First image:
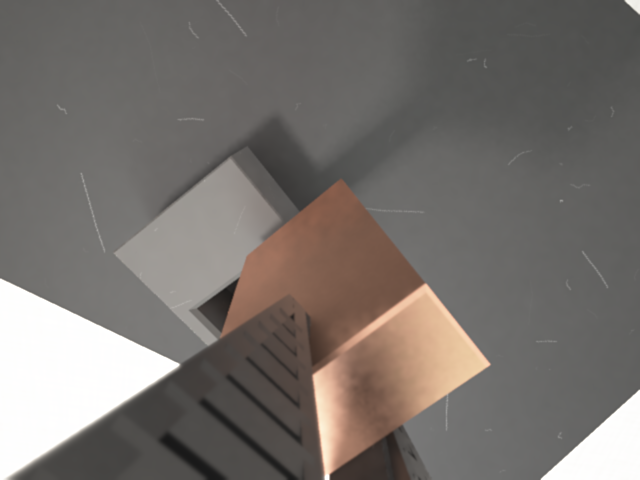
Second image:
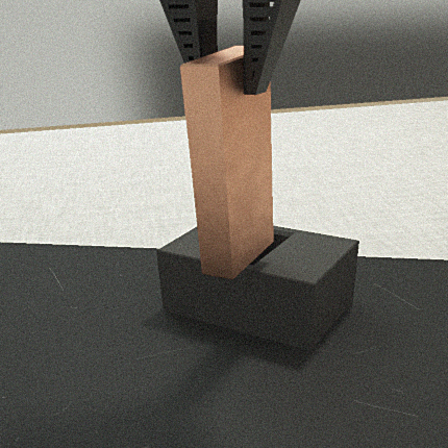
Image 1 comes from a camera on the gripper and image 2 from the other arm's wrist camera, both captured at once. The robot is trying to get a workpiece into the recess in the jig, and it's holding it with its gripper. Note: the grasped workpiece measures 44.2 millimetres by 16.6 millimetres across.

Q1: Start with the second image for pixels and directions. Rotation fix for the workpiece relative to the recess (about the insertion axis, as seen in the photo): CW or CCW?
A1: CW
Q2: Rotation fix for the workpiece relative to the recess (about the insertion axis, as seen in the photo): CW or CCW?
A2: CW
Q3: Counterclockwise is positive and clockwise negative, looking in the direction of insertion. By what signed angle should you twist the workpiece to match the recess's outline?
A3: -2°
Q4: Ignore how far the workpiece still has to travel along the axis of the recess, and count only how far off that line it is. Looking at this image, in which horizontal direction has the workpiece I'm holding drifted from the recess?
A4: To the left.
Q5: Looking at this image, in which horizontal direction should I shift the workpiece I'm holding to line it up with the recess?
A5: To the right.
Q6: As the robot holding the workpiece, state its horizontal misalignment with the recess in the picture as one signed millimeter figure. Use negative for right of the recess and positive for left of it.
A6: +9.6 mm
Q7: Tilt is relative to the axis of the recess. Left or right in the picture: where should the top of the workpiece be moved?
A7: Right
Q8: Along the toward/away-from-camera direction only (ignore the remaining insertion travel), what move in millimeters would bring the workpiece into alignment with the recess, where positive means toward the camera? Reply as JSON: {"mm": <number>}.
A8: {"mm": -35.9}
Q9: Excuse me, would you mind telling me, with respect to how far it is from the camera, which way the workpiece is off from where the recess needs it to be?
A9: Too near the camera
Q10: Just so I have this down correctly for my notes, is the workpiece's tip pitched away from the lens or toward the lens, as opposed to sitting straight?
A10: Away
